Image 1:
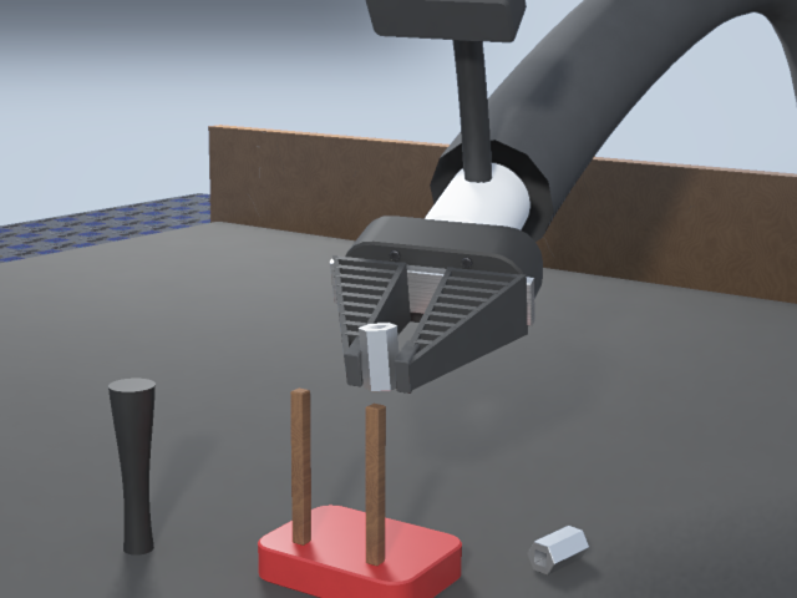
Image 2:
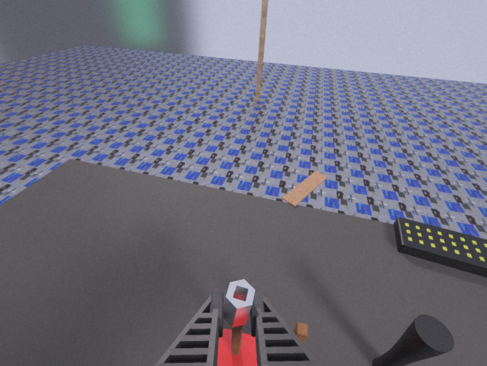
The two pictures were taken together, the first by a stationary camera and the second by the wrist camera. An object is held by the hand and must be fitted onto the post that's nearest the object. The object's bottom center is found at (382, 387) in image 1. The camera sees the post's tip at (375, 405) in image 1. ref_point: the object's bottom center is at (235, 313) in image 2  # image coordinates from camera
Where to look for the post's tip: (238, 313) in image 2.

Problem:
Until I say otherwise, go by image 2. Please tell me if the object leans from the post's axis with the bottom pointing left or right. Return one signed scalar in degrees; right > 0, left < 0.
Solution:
-5.2

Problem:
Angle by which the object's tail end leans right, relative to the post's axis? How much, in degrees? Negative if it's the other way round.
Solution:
+5.2

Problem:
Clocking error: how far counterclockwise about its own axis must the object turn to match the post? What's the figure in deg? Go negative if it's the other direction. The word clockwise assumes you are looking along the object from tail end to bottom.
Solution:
+2.0

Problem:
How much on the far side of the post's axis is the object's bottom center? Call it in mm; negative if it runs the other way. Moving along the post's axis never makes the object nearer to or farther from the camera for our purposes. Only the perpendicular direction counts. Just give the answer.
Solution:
-3.1

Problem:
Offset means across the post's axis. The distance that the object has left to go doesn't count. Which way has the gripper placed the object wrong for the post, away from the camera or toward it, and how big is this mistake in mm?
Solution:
Toward the camera, 3.1 mm.

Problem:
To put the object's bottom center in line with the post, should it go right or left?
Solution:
right
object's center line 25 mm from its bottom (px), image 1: (377, 328)
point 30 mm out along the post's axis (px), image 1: (376, 335)
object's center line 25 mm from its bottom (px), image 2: (240, 293)
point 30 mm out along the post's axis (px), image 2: (239, 289)
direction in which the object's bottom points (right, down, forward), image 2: [-0.12, 0.75, 0.65]
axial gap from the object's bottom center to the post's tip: 7.3 mm
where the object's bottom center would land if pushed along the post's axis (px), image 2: (235, 318)
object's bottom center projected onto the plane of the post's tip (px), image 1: (382, 404)
